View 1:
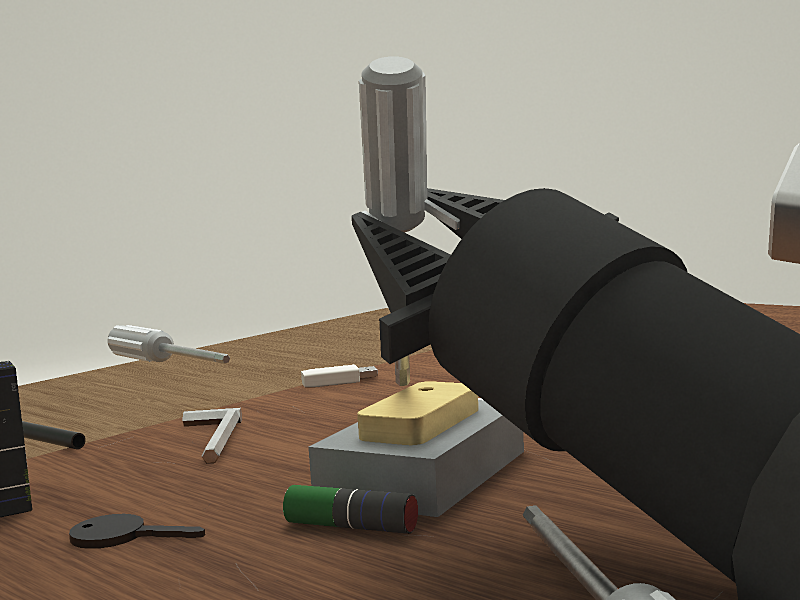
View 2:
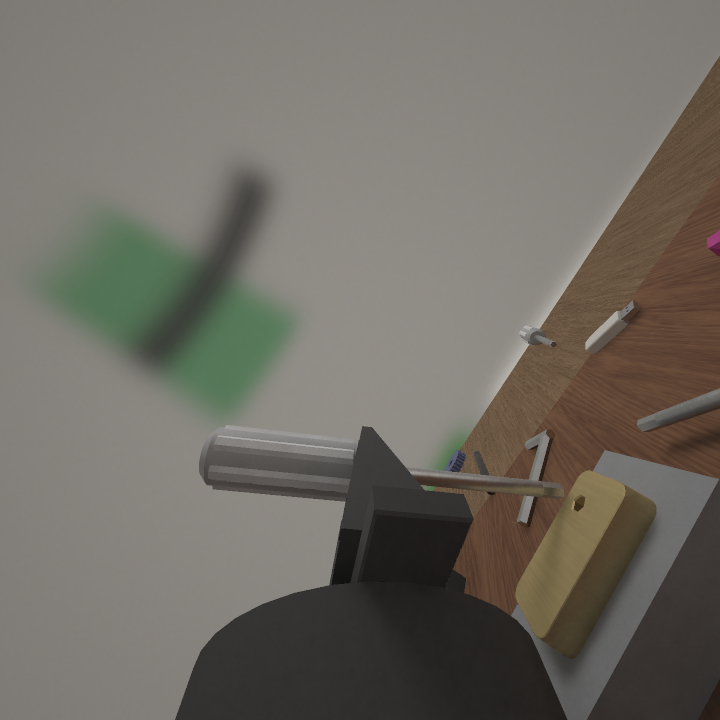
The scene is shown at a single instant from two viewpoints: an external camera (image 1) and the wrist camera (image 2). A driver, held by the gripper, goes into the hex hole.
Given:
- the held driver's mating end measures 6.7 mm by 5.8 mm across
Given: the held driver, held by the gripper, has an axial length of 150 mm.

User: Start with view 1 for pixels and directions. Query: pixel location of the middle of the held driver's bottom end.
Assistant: (402, 382)
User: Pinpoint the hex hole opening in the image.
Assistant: (426, 388)
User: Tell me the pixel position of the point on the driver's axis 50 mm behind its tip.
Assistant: (399, 291)
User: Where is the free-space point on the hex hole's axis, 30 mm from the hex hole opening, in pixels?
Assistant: (422, 322)
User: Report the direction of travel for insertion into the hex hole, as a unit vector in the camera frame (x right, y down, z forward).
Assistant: [0.06, 0.99, 0.14]
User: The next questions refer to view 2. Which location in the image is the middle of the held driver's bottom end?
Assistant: (560, 491)
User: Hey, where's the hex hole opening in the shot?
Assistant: (578, 503)
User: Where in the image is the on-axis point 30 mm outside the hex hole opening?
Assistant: (509, 462)
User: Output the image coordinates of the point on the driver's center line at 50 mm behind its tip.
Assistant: (451, 479)
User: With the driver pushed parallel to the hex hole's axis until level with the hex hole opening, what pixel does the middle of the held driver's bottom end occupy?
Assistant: (565, 494)
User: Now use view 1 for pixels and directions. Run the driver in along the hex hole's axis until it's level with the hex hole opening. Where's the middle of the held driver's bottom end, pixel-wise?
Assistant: (403, 387)
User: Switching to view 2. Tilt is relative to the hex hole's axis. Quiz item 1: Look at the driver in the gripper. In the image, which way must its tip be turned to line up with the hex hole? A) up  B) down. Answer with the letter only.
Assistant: B
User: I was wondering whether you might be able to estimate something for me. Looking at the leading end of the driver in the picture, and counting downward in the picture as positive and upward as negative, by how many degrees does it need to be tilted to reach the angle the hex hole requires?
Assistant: +23°
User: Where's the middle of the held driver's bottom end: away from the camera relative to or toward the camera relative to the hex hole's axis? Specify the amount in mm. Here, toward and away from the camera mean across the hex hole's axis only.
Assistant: Away, 11.8 mm
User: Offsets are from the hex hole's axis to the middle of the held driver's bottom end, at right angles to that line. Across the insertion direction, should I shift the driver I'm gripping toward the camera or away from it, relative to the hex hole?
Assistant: I should shift it toward the camera.
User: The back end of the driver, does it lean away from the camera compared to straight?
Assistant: No
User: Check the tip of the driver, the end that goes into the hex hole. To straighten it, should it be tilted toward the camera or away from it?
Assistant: Toward the camera
